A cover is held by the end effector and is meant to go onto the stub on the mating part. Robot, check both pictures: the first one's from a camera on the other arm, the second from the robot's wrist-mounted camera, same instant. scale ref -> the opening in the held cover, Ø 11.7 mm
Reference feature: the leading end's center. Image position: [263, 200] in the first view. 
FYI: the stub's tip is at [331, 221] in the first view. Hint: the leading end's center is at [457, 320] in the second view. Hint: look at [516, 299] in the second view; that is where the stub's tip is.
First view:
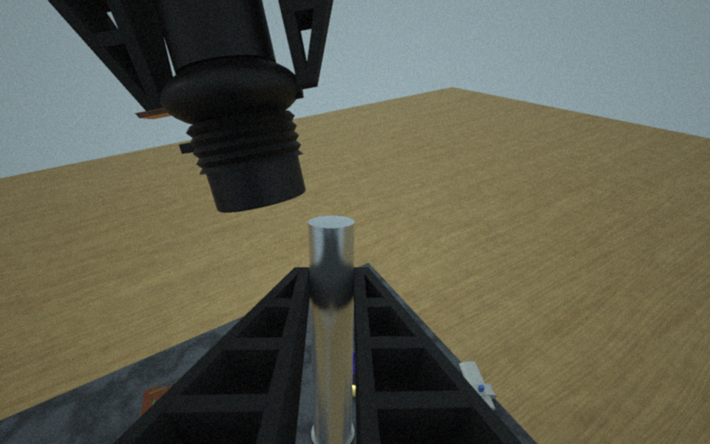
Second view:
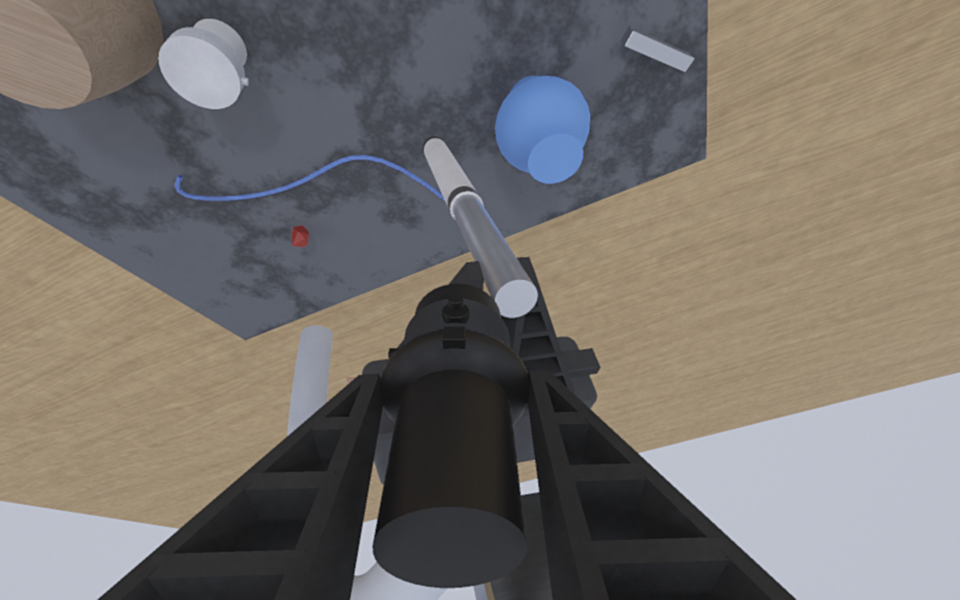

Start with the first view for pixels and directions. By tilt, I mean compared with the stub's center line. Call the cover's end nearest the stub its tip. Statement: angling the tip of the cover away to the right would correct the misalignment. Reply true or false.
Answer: false

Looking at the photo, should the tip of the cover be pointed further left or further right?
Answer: It should be pointed further left.

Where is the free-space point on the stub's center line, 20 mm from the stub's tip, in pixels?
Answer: [330, 132]

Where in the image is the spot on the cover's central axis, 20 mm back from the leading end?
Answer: [238, 107]

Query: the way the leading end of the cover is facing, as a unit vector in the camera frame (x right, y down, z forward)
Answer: [0.18, 0.95, 0.27]

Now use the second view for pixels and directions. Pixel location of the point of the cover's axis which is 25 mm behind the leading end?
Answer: [455, 401]

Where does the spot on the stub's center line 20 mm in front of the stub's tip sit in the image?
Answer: [544, 350]

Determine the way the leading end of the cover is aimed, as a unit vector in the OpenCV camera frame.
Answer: [-0.03, -0.53, 0.84]

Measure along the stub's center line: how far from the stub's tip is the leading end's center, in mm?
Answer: 5.1 mm

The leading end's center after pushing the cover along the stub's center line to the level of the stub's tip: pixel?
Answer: [454, 307]

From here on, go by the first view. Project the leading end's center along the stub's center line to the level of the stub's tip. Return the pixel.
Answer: [264, 221]

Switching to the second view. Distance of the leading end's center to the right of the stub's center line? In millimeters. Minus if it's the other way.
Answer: -14.5

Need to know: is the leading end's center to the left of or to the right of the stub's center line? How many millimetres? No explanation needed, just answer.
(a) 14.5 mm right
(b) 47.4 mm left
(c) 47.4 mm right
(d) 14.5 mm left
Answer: d

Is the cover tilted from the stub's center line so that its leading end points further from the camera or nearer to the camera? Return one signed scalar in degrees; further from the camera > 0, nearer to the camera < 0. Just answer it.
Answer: 4.1

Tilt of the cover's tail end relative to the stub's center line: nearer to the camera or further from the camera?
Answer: nearer

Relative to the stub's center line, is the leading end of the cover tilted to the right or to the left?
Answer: right

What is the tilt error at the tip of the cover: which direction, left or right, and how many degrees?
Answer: Right, 10.4°
